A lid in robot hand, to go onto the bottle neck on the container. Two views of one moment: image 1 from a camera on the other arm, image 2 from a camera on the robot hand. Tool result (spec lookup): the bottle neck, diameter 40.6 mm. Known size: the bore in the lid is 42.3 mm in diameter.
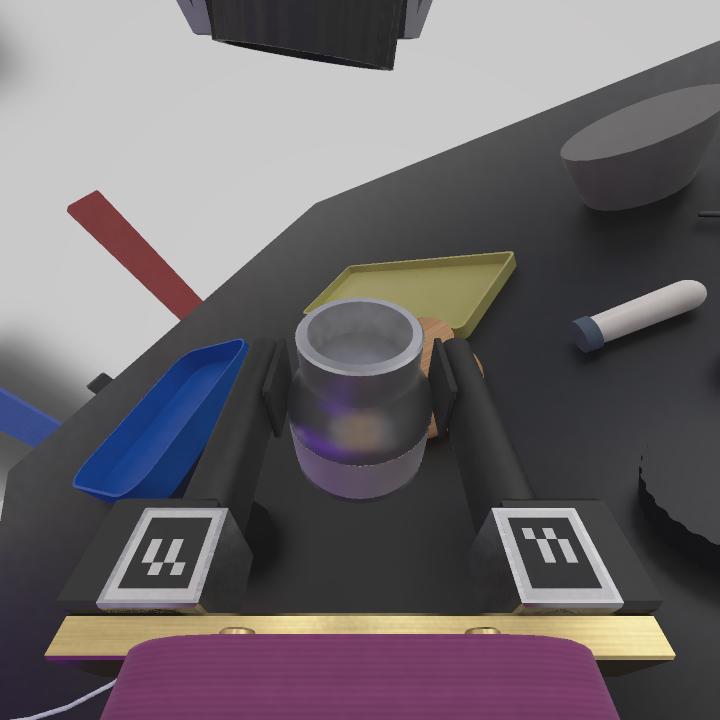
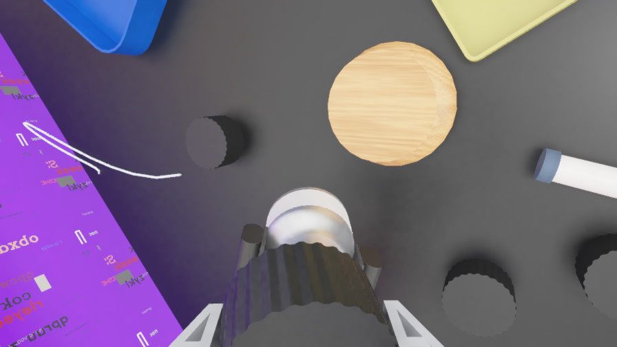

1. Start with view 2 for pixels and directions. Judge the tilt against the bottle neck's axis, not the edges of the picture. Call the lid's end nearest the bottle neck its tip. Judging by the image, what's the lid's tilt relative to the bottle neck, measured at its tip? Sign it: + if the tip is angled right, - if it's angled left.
-7°
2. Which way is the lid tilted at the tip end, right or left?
Left
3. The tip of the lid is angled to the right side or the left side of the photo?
It is angled to the left side.
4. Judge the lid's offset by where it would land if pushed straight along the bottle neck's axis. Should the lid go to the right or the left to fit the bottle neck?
It should go to the right.
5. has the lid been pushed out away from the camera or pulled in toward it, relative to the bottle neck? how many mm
pulled in toward the camera, 40.0 mm
